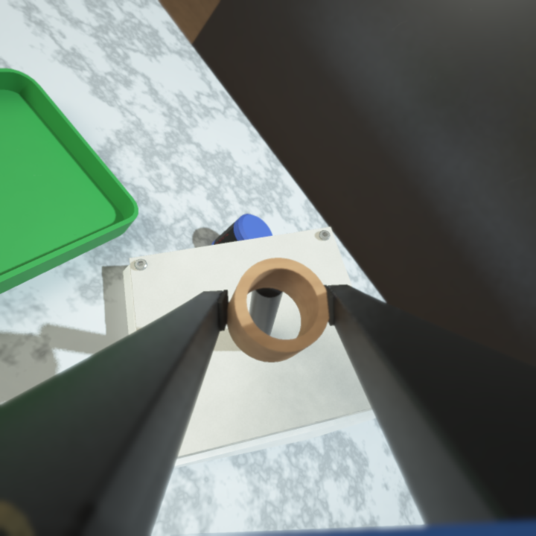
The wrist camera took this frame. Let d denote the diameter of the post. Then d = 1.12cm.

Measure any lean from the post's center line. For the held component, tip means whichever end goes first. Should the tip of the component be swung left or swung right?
It should be swung right.
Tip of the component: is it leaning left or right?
Left.
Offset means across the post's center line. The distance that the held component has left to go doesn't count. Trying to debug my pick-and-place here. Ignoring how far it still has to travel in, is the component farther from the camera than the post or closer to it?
Closer
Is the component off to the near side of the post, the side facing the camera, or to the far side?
near
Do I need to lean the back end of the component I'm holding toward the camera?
No.
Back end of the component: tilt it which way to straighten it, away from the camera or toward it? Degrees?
Away from the camera, 3.0°
